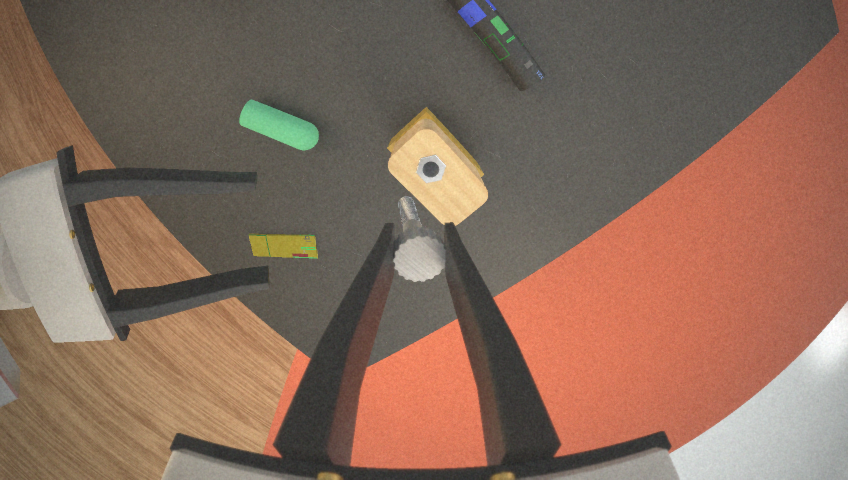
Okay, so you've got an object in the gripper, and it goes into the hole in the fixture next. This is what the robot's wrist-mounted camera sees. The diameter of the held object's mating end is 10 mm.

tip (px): (405, 203)
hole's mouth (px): (430, 169)
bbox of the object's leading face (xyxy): [397, 196, 413, 210]
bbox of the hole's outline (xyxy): [422, 161, 439, 177]
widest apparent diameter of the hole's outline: 17 px
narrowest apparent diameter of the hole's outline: 16 px
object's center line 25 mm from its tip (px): (410, 222)
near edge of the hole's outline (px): (431, 161)
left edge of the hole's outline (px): (422, 169)
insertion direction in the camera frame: [-0.02, -0.49, 0.87]
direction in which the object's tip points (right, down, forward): [-0.17, -0.50, 0.85]
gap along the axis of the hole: 25.6 mm
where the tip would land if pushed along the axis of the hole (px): (407, 188)
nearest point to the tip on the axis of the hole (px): (431, 182)
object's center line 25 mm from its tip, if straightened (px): (403, 221)
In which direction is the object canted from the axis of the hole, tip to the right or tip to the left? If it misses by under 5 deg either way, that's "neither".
left
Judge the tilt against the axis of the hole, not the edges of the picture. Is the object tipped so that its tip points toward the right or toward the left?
Its tip points toward the left.
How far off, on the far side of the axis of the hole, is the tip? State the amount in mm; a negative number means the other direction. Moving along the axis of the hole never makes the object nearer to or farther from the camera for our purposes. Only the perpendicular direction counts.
13.9
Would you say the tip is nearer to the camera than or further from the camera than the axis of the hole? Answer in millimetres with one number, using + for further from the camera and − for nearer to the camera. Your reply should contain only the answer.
13.9
